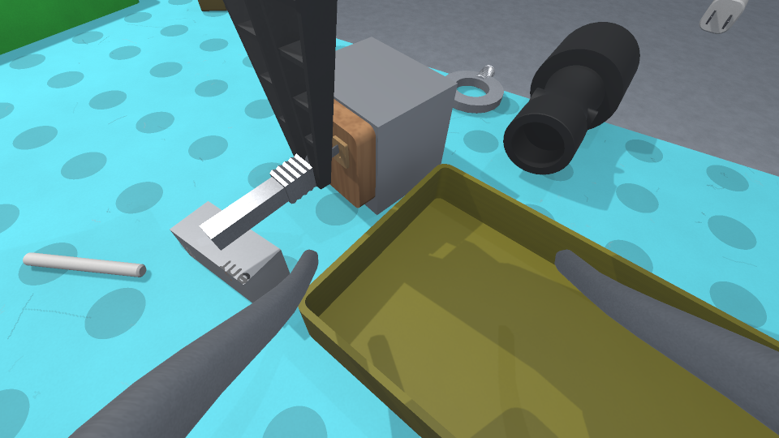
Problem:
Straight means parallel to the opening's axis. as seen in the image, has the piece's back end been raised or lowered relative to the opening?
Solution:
it's been lowered.
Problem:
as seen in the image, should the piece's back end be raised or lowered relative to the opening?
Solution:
it should be raised.
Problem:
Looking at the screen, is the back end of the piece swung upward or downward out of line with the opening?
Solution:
downward
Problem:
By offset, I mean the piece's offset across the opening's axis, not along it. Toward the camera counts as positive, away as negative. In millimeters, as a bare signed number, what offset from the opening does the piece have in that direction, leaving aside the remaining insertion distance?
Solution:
2
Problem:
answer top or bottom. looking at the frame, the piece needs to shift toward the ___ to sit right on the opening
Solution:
bottom
